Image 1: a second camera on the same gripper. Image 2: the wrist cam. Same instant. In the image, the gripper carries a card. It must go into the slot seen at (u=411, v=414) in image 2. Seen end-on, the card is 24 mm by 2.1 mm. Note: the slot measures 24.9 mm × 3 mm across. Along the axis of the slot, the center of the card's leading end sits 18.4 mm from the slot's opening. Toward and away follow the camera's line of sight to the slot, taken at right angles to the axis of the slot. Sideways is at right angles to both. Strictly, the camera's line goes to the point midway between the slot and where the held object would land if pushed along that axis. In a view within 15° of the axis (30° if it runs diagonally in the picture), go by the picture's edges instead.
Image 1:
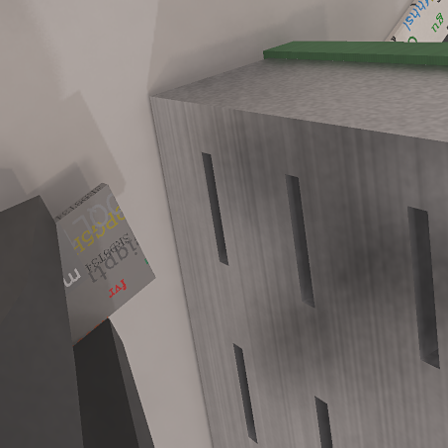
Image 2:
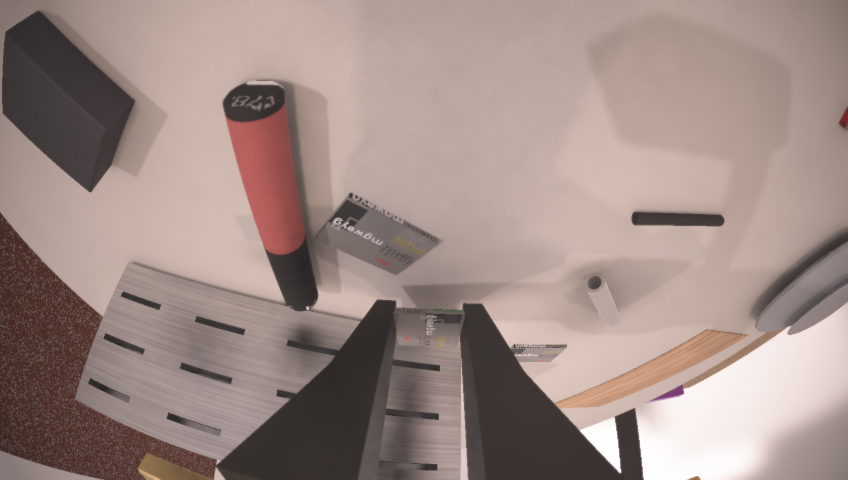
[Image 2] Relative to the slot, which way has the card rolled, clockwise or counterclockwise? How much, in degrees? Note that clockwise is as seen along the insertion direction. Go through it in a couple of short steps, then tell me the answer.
Across its leading end, its midline runs from (398, 342) to (456, 345)
Matched to the slot, that would run from (398, 342) to (456, 345)
So it's rolled about 0°
So: 0 deg
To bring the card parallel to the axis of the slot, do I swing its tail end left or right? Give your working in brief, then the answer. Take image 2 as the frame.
Leading end at (427, 344)
30 mm back along its center line: (429, 313)
If it were straight, that would be at (453, 314)
The difference has a component of 23.1 px left
At about 2.82 px/mm, that's 23.1 / 2.82 = 8.2 mm
Its tail end leans asin(8.2 / 30) = 16° that way, so its leading end points right
So: right
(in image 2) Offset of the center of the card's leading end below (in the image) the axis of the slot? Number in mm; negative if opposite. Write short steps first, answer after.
Leading end at (427, 344), slot at (411, 414)
Gap along the axis ≈ 18.4 mm
Pushed straight in, it lands at (416, 357)
Its miss has a component of 57.1 px up in the image
Scale that way ≈ 2.13 px/mm
Offset = 57.1 / 2.13 = 26.8 mm
So: -26.8
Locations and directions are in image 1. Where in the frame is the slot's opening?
(300, 242)
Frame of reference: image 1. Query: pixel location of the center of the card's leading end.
(130, 230)
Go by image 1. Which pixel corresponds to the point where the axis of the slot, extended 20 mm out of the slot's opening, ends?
(209, 284)
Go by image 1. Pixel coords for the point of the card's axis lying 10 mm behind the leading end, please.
(92, 260)
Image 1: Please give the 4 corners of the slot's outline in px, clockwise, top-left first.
(284, 173), (298, 177), (315, 308), (301, 301)
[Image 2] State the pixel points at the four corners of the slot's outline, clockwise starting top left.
(382, 407), (438, 413), (438, 420), (382, 414)
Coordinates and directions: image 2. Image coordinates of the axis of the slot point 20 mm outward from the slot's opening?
(424, 406)
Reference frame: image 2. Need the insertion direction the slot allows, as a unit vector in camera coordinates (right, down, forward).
[-0.29, 0.60, 0.75]
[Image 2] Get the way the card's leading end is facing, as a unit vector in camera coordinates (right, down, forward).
[-0.02, 0.61, 0.79]
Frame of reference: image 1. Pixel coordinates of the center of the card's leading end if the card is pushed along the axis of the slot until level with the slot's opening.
(203, 200)
